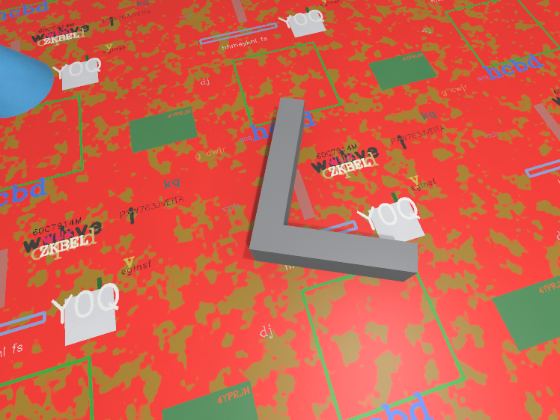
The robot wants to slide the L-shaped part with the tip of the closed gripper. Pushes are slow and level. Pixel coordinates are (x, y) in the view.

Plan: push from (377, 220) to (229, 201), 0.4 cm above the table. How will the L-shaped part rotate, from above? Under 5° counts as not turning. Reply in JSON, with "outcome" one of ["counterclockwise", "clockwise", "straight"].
{"outcome": "straight"}
